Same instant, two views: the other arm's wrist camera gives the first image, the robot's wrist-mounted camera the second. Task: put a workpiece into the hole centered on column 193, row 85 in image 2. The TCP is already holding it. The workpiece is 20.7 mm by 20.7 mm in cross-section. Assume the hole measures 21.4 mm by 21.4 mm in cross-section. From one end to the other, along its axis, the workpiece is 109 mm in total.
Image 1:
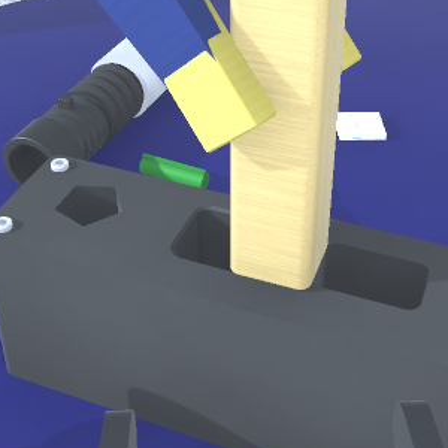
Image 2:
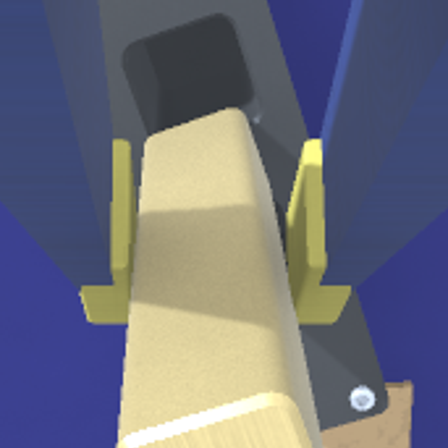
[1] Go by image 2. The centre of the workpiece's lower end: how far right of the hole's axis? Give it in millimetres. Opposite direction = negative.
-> +2.0
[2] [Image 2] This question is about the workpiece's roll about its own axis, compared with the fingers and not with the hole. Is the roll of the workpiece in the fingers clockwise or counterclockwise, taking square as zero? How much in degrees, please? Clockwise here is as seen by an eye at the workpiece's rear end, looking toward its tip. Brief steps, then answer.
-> Across its tip, its midline runs from (163, 183) to (253, 152)
Square in the fingers, that would run from (160, 168) to (255, 168)
So it's rolled about 20° counterclockwise
So: Counterclockwise, 20°
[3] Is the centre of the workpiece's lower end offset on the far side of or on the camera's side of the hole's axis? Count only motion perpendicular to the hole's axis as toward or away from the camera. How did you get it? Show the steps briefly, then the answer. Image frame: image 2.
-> Image 2: tip at (207, 168), hole at (193, 85)
Image 1: tip at (279, 258), hole at (222, 237)
Let g be the gap along the axis, d the offset away from image 2's camera, and s the offset to the right in image 2
s ≈ 2.0 mm
In image 2 it looks 16.1 mm out along the axis: 0.26 g + 0.96 d - 0.02 s = 16.1
In image 1 it looks -5.4 mm out along the axis: 0.77 g - 0.39 d + 0.51 s = -5.4
Solving: g = 0.2 mm, d = 16.8 mm
So: Far side
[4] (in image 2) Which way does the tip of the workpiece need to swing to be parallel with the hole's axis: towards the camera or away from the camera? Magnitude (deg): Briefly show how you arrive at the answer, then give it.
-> If it were straight, the workpiece would be seen about 19° from end-on
It's seen about 19° from end-on
Its rear end leans 19 - 19 = 0°
So: 0°
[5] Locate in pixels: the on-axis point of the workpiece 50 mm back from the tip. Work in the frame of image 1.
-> (286, 88)
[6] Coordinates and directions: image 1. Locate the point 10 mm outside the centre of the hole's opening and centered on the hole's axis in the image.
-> (222, 207)
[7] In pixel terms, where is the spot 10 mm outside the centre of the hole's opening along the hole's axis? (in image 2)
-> (193, 99)
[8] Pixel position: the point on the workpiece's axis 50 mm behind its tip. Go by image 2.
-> (214, 273)
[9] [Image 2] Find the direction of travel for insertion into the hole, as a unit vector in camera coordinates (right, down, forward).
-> [0.00, -0.44, 0.90]
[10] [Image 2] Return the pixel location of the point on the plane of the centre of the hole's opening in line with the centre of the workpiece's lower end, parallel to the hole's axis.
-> (207, 167)
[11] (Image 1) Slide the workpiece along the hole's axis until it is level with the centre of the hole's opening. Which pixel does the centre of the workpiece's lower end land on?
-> (279, 258)
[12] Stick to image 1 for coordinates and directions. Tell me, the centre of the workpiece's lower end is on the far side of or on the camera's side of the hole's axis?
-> Camera's side
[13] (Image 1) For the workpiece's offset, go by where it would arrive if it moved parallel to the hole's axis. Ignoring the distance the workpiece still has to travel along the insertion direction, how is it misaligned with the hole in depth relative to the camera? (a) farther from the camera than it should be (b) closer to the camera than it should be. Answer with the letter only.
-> b
